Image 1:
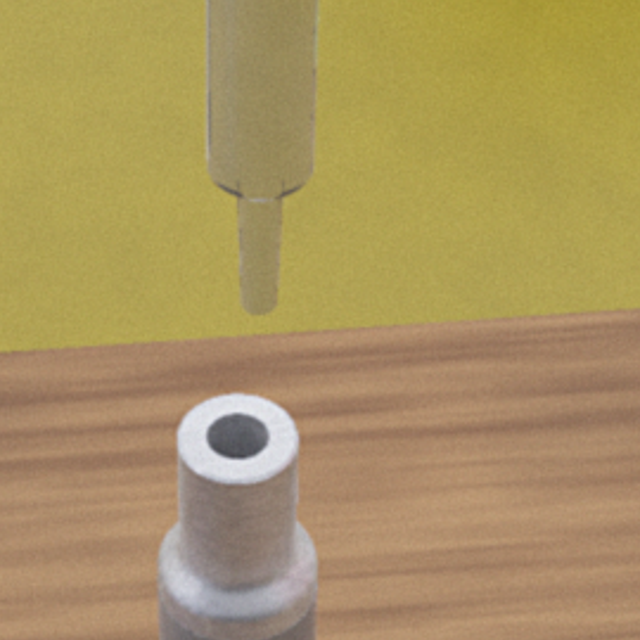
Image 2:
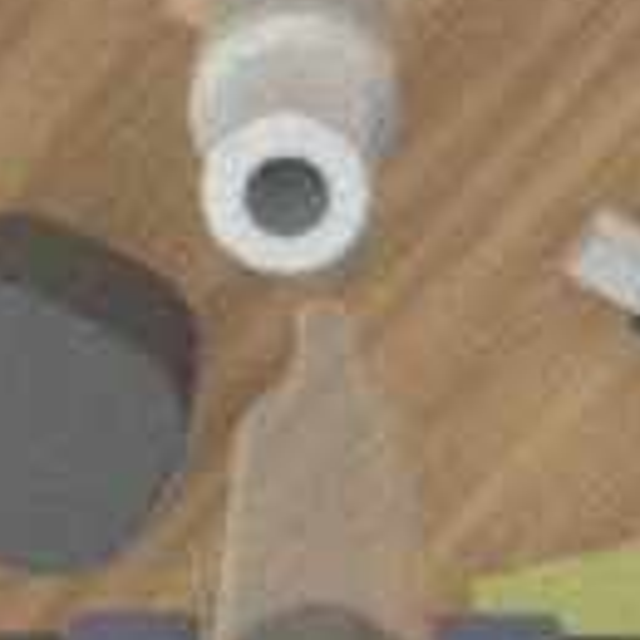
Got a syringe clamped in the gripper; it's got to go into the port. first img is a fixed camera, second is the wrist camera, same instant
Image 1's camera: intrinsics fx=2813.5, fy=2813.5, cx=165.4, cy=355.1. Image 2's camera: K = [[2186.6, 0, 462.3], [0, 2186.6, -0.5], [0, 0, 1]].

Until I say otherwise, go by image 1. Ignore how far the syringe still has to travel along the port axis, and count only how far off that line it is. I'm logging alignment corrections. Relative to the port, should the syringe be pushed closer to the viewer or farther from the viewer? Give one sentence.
It should be pushed farther from the viewer.

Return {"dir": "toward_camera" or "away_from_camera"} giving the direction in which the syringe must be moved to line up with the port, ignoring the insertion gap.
{"dir": "away_from_camera"}

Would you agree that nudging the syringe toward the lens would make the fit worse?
Yes

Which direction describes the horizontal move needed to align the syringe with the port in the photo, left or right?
Left

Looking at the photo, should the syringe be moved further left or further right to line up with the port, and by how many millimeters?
Further left, 2.3 mm

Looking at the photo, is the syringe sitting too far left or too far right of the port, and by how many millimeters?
Too far right, 2.3 mm
